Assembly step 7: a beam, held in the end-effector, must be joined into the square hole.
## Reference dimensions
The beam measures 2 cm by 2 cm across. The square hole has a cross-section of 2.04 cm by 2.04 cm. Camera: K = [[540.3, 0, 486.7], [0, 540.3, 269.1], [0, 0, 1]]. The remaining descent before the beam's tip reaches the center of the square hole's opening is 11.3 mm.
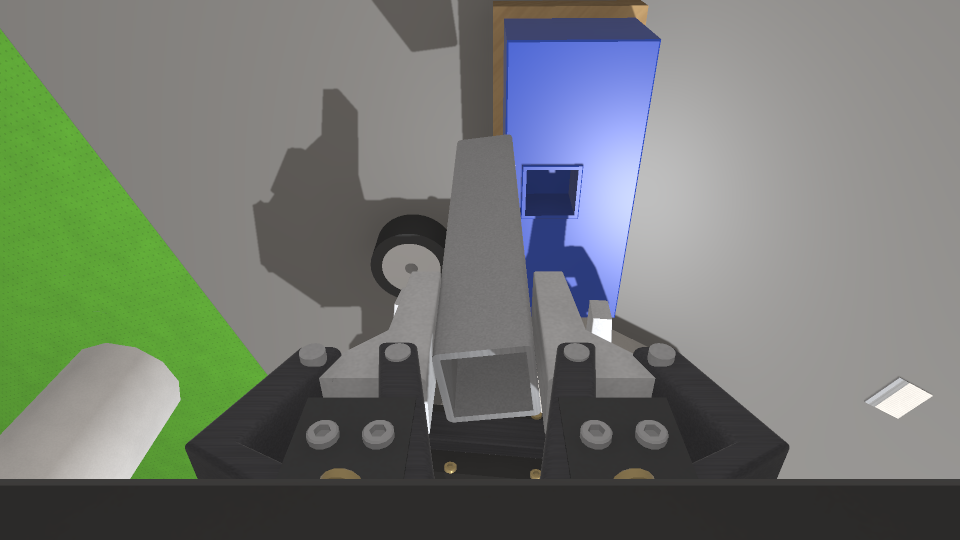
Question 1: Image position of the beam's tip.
(487, 163)

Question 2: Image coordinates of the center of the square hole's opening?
(551, 193)

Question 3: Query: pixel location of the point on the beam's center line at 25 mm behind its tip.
(487, 194)

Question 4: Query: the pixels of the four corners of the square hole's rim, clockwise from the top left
(526, 170), (578, 169), (574, 215), (525, 215)

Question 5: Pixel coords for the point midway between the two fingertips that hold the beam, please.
(487, 297)

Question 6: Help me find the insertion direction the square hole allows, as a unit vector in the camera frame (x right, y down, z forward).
[0.00, -0.57, 0.82]

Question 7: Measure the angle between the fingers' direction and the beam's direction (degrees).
3.9

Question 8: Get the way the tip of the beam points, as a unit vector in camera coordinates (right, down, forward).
[0.00, -0.57, 0.82]

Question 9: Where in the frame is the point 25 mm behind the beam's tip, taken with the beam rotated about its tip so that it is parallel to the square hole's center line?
(487, 194)

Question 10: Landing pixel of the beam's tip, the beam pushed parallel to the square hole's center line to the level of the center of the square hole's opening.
(487, 151)

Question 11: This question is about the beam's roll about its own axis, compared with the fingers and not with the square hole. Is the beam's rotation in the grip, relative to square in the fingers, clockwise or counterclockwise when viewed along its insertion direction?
Counterclockwise

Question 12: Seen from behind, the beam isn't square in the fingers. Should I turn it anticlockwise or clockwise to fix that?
clockwise

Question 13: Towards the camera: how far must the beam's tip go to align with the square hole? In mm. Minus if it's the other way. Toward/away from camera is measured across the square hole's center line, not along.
-21.5

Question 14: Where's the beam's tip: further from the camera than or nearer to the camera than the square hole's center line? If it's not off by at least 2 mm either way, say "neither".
nearer

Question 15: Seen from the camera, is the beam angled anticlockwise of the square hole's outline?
Yes

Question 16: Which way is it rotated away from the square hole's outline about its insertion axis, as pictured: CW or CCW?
CCW

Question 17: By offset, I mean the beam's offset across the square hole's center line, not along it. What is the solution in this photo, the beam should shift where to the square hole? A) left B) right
B

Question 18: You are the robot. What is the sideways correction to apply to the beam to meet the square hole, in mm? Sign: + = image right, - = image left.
+22.9 mm
